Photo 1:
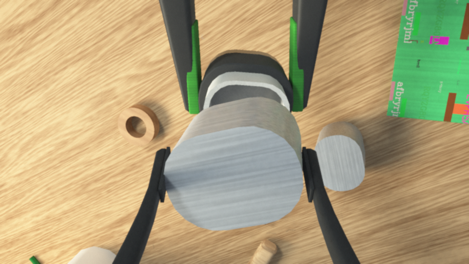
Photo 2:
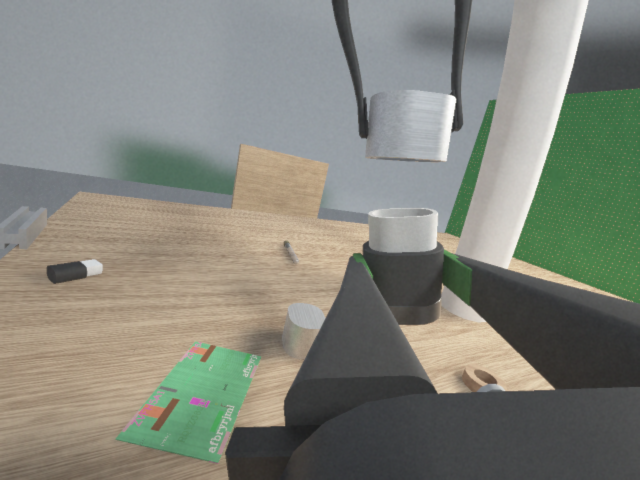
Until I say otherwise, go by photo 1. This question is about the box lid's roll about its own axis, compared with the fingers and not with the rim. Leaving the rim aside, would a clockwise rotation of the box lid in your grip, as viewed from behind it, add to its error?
No

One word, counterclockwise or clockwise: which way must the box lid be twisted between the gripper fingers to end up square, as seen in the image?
clockwise

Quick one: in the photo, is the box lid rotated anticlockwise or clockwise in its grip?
It's rotated anticlockwise in its grip.

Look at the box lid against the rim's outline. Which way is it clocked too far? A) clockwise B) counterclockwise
B

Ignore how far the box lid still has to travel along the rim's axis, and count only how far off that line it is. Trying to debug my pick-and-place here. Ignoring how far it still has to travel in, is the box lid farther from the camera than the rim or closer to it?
Farther

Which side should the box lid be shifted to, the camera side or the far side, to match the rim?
The camera side, 2.9 mm.

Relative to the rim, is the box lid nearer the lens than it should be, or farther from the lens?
Farther

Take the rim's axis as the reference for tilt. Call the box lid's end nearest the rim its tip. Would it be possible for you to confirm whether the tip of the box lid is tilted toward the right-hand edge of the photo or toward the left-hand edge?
It is tilted toward the right-hand edge.

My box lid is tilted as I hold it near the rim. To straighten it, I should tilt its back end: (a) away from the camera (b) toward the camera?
b

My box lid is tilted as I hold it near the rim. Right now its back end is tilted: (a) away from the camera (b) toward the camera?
a

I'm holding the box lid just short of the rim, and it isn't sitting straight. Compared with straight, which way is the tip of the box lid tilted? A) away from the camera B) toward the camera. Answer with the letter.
B

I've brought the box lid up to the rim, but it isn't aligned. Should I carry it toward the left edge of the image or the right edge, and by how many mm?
The right edge, 1.8 mm

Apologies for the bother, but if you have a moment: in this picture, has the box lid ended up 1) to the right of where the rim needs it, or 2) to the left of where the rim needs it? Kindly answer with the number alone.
2

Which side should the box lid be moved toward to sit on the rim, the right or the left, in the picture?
right
